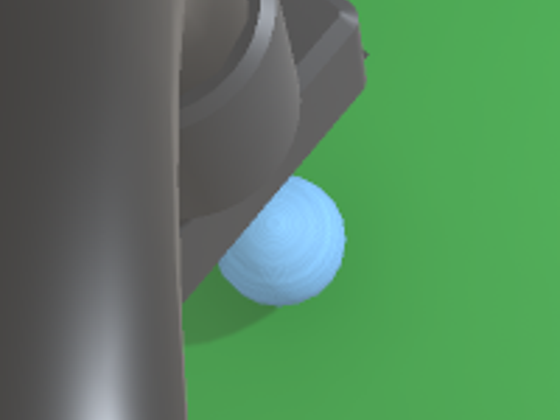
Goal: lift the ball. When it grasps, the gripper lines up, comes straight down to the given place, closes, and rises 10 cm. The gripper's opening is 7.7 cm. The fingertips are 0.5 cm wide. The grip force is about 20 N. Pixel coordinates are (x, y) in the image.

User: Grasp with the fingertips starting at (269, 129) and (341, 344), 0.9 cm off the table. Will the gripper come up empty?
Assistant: No
